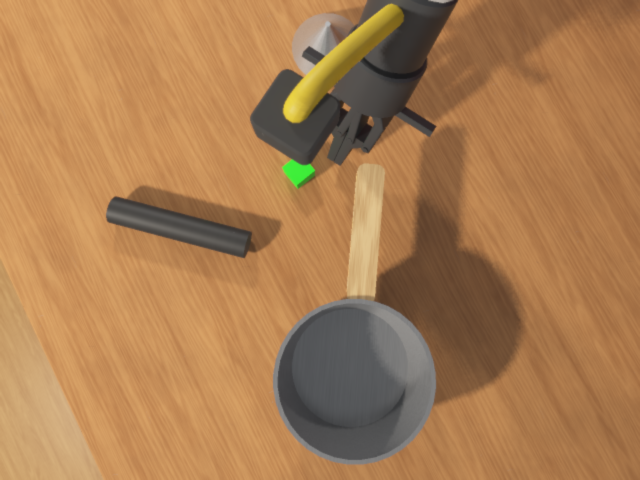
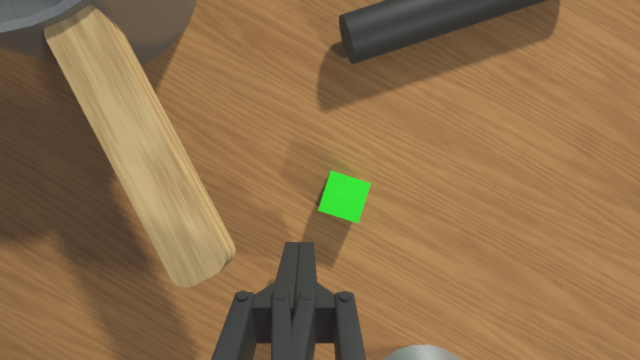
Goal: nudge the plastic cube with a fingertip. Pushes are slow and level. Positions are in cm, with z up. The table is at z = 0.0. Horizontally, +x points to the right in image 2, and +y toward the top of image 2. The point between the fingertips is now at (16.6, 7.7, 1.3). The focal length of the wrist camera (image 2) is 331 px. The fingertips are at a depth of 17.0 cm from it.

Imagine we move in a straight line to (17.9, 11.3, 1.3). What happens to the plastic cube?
It slides, and turns clockwise by about 60° (seen from above).

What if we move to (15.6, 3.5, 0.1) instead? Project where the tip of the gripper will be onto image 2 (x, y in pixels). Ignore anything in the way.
(283, 331)

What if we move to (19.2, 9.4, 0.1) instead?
(349, 222)

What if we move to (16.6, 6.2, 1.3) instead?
(300, 289)

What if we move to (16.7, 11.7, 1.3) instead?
(301, 181)
